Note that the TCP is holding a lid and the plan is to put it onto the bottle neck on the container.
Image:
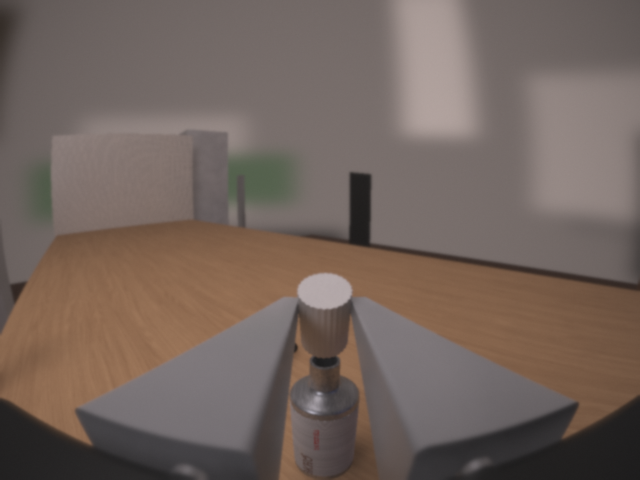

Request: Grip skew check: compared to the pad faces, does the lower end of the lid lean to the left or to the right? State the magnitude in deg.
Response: 0°
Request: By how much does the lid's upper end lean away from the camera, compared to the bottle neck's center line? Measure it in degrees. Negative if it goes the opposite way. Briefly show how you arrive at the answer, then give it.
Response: If it were straight, the lid would be seen about 61° from end-on
It's seen about 39° from end-on
Its upper end leans 61 - 39 = 22° nearer to the camera, so its lower end points further from the camera
Answer: -22
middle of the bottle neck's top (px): (324, 360)
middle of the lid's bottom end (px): (324, 339)
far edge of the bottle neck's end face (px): (325, 352)
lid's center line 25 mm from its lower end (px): (324, 298)
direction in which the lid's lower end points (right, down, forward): [0.01, 0.85, 0.52]
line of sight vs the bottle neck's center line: 57°
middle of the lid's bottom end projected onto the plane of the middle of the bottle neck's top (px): (324, 360)
